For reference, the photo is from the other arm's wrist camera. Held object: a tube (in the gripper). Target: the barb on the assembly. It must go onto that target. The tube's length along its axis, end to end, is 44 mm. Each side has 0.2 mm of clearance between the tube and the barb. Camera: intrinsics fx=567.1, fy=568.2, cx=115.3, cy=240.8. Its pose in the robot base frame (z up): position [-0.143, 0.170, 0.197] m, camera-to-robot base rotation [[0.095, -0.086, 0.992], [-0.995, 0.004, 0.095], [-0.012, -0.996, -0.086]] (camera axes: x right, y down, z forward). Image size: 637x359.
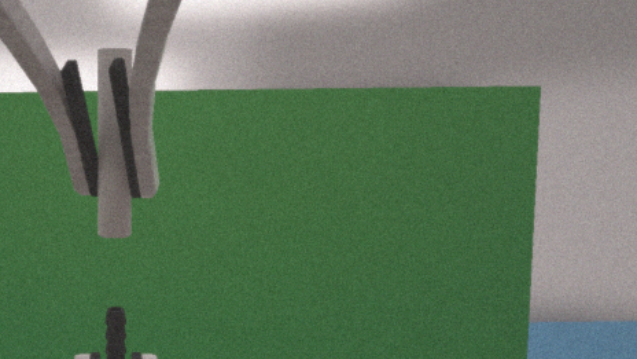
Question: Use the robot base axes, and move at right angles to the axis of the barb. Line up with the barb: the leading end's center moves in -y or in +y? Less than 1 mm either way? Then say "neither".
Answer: neither

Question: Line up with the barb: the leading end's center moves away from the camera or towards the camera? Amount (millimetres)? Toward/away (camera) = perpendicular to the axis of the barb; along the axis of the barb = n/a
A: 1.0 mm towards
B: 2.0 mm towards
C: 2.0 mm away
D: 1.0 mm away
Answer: B

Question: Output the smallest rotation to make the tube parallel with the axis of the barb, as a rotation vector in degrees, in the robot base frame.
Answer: [0, 0, 0]

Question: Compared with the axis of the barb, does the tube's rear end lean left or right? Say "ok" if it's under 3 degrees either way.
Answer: ok
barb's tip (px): (115, 309)
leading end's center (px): (114, 235)
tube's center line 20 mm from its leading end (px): (114, 154)
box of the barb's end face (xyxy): [107, 306, 124, 312]
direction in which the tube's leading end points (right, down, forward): [0.00, 0.98, 0.20]
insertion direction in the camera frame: [0.00, 0.98, 0.20]
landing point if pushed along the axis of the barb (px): (114, 306)
